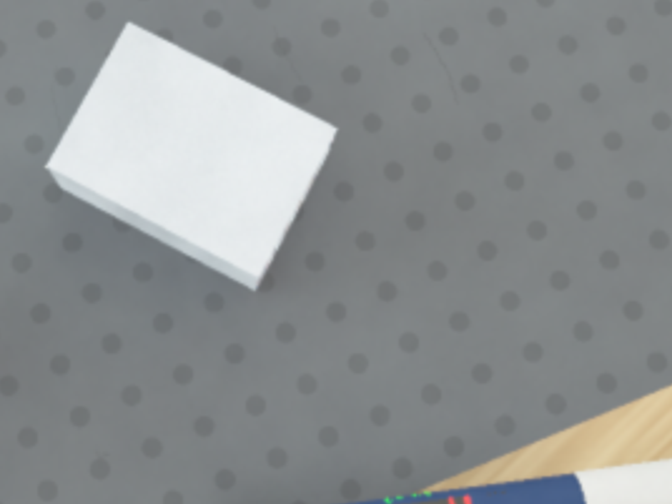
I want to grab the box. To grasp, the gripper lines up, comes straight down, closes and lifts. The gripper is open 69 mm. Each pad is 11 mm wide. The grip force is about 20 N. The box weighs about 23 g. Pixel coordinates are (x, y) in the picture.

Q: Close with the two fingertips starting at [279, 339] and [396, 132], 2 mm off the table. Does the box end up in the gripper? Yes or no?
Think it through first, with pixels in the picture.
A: Way in: clear.
Between the pads: nothing. They close 7 mm to the side of it.
Answer: No
